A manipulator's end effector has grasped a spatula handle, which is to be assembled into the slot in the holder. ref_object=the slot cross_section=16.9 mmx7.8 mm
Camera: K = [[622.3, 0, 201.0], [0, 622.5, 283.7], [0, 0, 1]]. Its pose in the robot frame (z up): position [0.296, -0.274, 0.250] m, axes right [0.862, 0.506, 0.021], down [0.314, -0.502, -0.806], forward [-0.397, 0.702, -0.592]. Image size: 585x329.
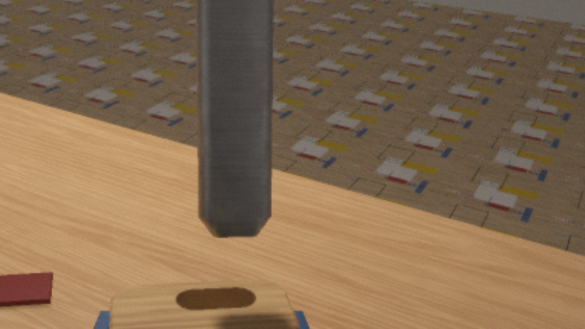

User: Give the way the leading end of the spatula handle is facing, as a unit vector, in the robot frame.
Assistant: [0.25, -0.36, -0.90]

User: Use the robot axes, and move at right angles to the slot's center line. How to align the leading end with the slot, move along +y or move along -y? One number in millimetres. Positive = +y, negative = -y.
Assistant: -5.1

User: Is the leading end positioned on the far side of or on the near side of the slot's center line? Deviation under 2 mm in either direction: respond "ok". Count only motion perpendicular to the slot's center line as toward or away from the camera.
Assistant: far side

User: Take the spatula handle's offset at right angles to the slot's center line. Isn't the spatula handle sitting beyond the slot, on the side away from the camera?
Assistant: Yes

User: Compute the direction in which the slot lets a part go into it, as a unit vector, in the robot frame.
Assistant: [0.04, -0.06, -1.00]

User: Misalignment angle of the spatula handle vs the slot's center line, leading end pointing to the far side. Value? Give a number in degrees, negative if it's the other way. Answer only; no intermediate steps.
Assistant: -21.7

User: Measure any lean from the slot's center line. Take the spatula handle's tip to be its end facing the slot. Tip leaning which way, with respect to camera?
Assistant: Toward the camera.

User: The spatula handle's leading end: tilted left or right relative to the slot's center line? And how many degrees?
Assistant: right, 2.4°

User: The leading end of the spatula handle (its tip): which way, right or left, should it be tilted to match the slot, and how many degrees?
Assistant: Left, 2.4°

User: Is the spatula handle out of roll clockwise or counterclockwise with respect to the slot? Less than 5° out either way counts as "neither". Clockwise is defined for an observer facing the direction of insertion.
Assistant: neither

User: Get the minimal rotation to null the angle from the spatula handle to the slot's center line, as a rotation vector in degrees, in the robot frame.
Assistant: [18, 12, 0]

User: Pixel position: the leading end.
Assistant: (235, 236)

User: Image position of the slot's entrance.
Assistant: (216, 298)

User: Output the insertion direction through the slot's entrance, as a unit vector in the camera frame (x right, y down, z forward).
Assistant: [-0.01, 0.85, 0.53]

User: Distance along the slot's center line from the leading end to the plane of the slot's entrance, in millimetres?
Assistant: 12.5 mm

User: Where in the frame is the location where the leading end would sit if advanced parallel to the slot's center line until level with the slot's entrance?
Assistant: (232, 288)

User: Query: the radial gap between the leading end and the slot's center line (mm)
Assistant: 5.3 mm
